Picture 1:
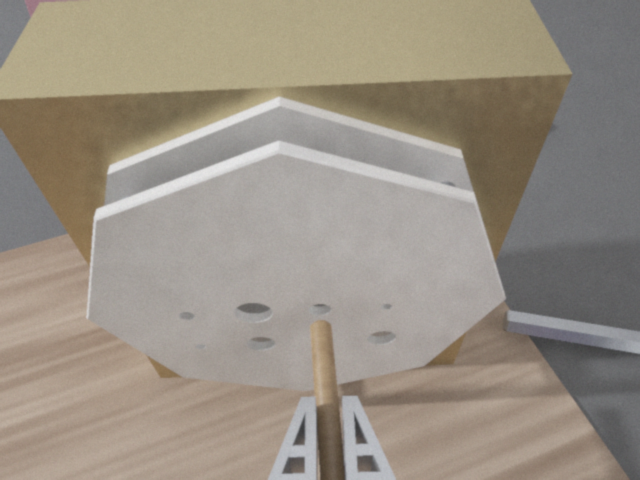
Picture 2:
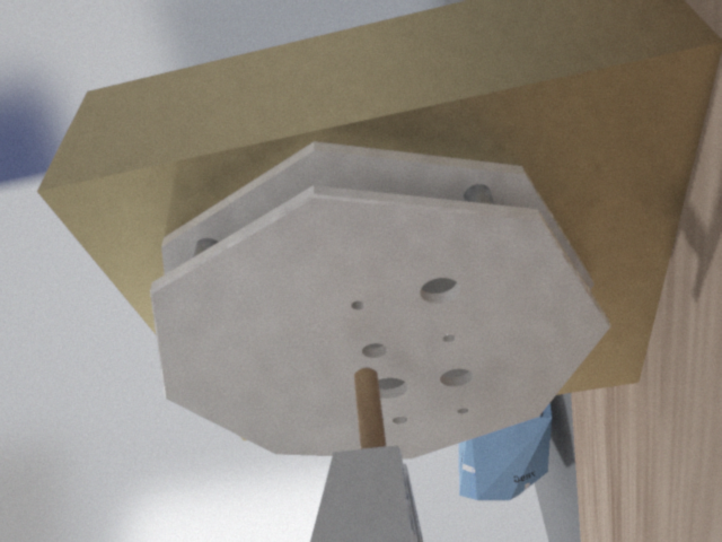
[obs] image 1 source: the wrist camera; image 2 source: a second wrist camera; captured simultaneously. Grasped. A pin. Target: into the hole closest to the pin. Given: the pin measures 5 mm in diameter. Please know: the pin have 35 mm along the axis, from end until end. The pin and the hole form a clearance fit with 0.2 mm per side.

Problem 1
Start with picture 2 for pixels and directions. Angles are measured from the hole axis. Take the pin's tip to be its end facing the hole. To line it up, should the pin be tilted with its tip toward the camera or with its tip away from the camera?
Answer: Tilt it 2° with its tip toward the camera.
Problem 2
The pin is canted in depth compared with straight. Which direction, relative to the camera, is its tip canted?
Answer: Away from the camera
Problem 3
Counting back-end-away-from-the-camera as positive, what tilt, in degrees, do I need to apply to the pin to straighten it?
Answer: 2 degrees
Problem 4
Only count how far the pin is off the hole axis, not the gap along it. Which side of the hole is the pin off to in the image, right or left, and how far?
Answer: Left, 2.2 mm
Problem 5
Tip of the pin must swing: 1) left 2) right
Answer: 2
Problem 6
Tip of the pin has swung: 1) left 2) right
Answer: 1
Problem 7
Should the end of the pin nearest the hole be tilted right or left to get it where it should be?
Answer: right
